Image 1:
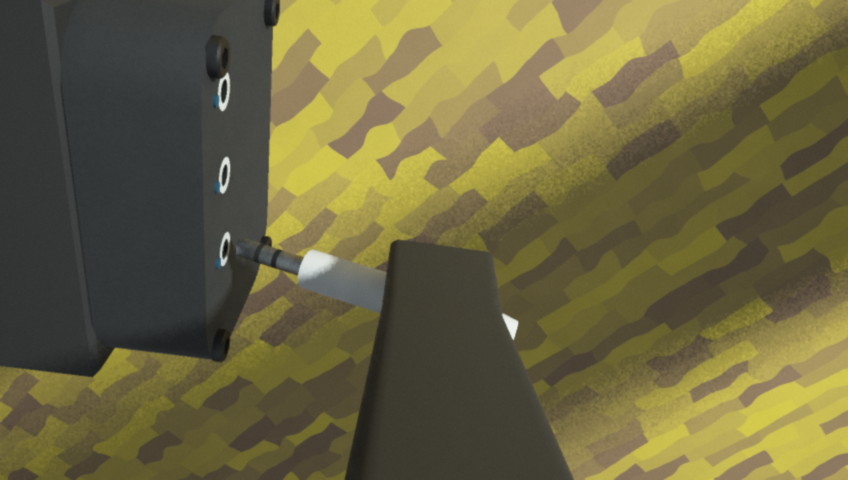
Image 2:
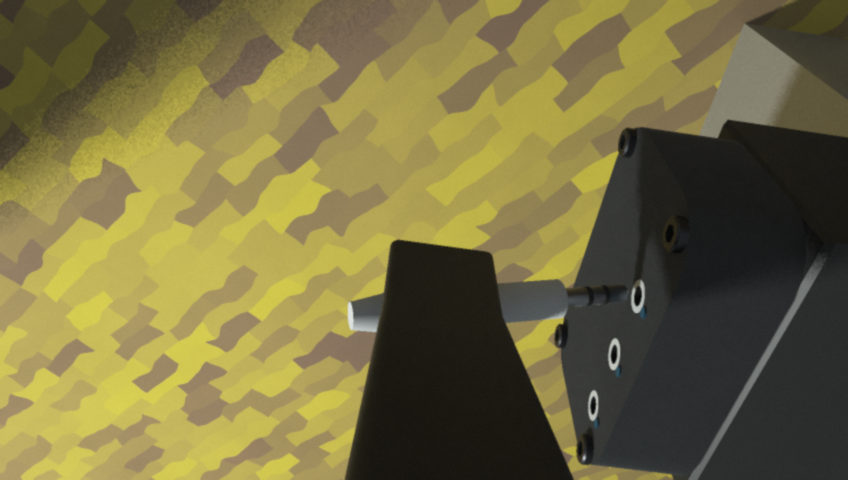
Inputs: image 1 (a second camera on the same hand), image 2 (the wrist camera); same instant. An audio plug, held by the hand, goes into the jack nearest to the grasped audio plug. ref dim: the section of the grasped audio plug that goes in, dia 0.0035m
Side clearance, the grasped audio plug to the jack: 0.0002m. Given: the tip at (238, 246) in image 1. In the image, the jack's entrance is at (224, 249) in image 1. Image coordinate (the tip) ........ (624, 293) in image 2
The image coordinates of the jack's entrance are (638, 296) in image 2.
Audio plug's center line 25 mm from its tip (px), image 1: (364, 286)
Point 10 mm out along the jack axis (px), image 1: (280, 256)
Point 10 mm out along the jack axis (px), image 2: (585, 289)
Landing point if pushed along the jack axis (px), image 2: (636, 294)
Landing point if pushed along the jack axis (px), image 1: (226, 244)
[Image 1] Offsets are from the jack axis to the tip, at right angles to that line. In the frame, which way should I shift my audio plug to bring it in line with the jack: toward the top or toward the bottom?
bottom
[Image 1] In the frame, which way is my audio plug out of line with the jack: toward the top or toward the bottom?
top
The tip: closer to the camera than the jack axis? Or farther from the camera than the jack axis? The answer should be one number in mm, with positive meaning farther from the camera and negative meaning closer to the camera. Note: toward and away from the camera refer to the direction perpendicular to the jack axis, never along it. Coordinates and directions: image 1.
0.6
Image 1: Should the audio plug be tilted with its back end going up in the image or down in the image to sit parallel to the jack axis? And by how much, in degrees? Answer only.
9.3° up
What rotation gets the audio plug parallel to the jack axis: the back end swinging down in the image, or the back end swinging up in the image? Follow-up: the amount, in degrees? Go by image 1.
9.3° up
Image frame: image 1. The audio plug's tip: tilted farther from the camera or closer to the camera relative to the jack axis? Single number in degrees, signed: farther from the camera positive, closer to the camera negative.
15.2
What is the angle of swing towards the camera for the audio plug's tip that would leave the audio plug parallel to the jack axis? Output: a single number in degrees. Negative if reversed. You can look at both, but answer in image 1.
15.2
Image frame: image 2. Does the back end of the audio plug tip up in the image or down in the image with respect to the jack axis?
Down
